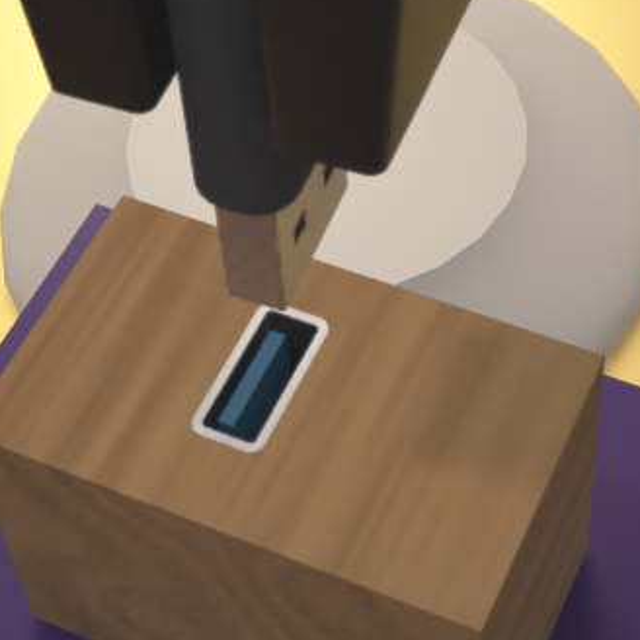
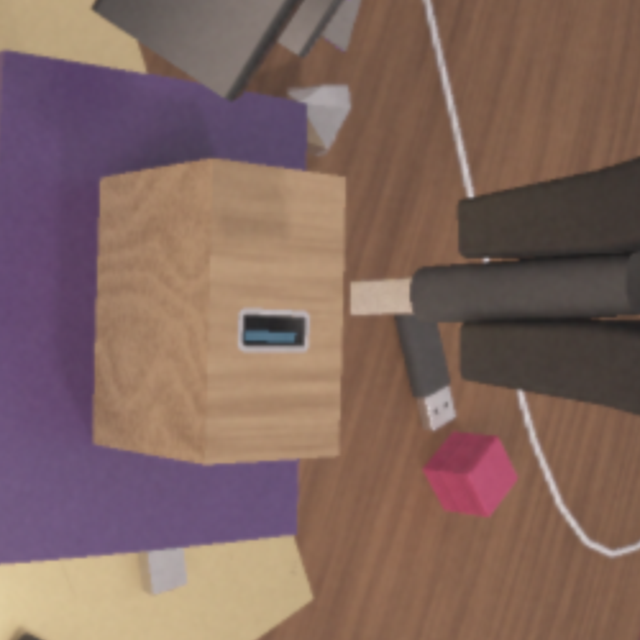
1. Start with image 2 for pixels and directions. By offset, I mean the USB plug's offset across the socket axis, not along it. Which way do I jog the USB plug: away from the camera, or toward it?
toward
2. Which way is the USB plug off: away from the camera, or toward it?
away
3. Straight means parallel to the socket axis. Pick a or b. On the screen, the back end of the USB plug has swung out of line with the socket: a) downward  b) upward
b
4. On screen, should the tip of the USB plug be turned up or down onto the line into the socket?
up
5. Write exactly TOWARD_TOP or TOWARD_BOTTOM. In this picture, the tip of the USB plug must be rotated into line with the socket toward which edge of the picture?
TOWARD_TOP
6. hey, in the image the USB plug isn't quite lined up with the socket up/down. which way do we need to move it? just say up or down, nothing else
down
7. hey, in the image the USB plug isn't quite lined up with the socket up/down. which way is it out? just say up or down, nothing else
up
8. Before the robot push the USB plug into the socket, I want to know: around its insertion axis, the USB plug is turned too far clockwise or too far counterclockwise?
Too far counterclockwise
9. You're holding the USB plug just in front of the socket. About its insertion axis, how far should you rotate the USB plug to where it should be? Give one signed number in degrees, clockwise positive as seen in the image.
+3°
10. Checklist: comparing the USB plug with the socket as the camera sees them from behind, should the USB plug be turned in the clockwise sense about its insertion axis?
Yes
